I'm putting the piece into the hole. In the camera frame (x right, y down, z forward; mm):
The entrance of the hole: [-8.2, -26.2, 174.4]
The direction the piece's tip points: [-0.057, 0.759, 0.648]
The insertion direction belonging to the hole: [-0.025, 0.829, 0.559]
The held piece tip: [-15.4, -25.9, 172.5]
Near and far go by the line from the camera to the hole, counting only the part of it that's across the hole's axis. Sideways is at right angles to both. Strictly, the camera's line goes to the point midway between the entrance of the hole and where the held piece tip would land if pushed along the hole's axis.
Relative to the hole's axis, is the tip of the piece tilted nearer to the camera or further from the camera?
further
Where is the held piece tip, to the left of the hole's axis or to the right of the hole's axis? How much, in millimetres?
left, 7.3 mm
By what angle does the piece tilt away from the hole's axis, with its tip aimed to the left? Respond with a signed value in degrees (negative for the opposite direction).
+1
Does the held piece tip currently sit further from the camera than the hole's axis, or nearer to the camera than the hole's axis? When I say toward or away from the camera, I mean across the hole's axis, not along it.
nearer
